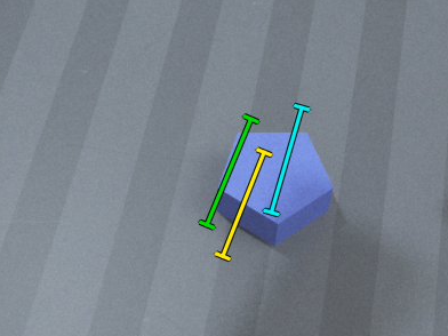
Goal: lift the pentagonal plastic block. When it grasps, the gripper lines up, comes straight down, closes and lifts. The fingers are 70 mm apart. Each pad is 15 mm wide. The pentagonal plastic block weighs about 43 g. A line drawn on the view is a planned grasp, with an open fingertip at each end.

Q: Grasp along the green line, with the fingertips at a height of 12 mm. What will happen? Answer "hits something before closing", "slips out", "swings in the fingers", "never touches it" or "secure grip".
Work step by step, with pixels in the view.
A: Open fingertips: (206, 224) and (251, 119)
Way in: clear.
The fingers overlap it by 10 mm from their tips.
Width at the pads: 40 mm
Once gripped, the pads press on it about 20° from head-on.
Weight: about 43 g
Center of mass: (273, 184), 22 mm horizontally from the middle of where it's gripped
The pads can hold that.
Answer: secure grip
